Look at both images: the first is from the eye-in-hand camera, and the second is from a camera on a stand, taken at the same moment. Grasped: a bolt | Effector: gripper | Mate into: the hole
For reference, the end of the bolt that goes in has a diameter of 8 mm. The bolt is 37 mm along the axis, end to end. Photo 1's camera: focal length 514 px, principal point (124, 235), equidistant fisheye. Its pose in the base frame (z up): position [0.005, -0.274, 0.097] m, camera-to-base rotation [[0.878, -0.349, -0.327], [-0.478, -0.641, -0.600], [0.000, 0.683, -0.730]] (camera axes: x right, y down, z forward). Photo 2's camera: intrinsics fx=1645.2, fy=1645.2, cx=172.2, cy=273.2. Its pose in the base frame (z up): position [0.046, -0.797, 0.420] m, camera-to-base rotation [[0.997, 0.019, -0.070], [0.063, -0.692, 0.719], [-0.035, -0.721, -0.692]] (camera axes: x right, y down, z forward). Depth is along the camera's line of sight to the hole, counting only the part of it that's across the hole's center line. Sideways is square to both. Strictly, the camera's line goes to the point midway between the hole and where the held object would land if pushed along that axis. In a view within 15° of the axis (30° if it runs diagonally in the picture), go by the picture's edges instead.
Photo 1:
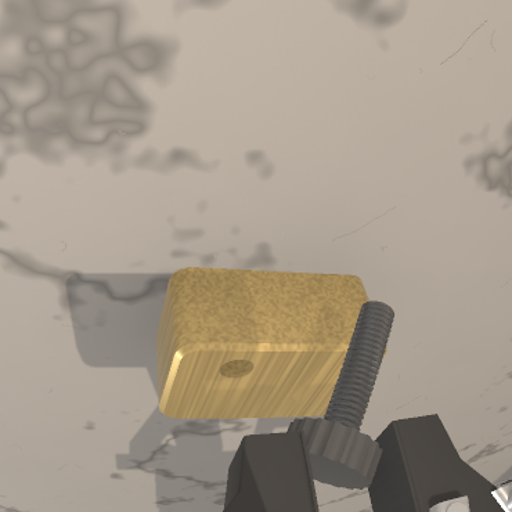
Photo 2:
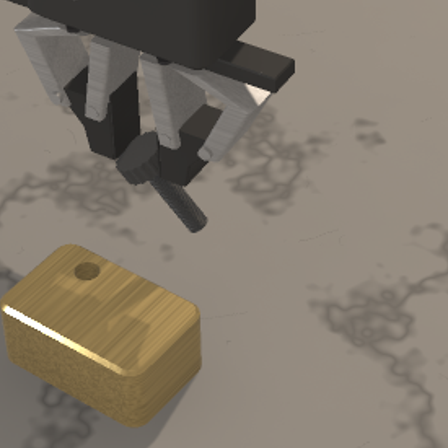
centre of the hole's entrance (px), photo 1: (236, 368)
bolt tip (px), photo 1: (378, 310)
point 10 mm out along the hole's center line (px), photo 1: (241, 402)
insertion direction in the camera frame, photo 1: [0.00, -0.68, 0.73]
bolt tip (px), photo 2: (198, 225)
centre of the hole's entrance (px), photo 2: (87, 271)
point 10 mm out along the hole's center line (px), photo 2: (85, 250)
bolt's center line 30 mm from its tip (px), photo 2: (150, 166)
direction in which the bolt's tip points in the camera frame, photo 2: [0.55, 0.65, 0.52]
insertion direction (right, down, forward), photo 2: [0.03, 0.72, 0.69]
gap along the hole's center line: 7.6 mm
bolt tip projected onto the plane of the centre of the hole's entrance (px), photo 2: (199, 241)
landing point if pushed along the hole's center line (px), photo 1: (367, 284)
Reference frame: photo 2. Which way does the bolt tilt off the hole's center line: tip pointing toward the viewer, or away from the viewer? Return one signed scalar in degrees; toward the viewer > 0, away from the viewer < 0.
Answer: 7
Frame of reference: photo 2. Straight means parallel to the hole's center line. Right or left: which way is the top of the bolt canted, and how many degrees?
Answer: Left, 31 degrees
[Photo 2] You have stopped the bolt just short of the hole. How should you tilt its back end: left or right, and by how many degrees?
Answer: Right, 31°
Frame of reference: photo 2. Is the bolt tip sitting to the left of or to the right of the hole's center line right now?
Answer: right
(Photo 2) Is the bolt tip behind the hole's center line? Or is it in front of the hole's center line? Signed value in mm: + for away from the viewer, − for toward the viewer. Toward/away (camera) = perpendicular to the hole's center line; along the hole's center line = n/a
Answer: 11.7
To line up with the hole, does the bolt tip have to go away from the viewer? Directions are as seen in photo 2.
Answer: no
